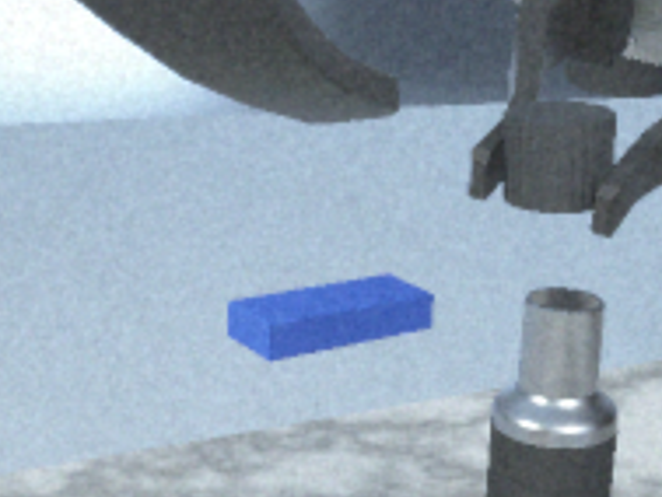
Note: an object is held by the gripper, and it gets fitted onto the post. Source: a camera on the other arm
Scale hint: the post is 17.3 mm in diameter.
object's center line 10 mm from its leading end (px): (559, 150)
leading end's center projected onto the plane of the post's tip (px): (549, 304)
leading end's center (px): (558, 198)
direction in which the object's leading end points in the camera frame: [-0.01, 0.94, 0.34]
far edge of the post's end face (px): (565, 287)

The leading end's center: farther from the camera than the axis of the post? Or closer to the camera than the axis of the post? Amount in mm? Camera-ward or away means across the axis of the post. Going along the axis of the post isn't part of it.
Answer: Can't tell exactly from this view: probably between 6.0 mm closer and 5.0 mm farther. I'd look again from closer, or from another side.
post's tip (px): (564, 299)
